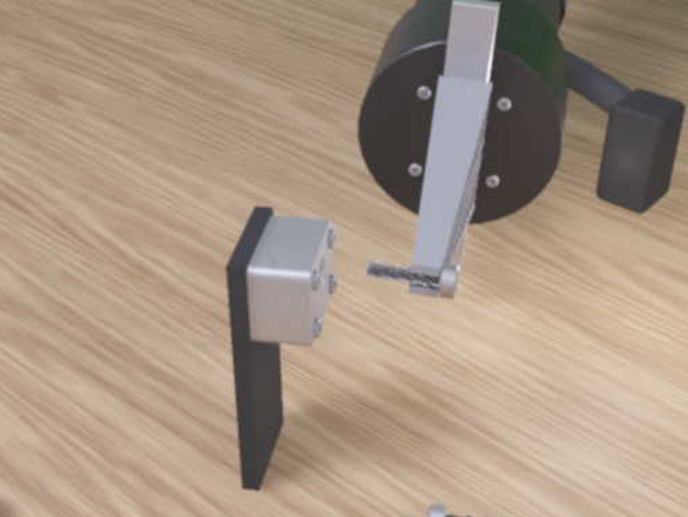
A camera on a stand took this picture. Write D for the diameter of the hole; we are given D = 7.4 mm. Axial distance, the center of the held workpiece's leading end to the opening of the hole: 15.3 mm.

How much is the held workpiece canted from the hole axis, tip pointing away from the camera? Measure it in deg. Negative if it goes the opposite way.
-3

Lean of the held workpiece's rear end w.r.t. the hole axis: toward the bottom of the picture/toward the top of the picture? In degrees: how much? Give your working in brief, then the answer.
Tip at (367, 268)
20 mm back along its center line: (427, 278)
If it were straight, that would be at (427, 273)
The difference has a component of 4.5 px toward the bottom of the picture
At about 3.02 px/mm, that's 4.5 / 3.02 = 1.5 mm
Its rear end leans asin(1.5 / 20) = 4° that way, so its tip points toward the top of the picture
Answer: 4° down
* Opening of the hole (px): (322, 270)
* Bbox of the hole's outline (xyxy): [320, 259, 324, 280]
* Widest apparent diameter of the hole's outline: 22 px
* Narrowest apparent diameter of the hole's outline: 4 px
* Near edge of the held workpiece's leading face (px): (366, 268)
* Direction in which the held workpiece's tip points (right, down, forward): [-0.98, -0.16, 0.15]
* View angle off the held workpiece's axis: 85°
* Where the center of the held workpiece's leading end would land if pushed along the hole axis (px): (322, 264)
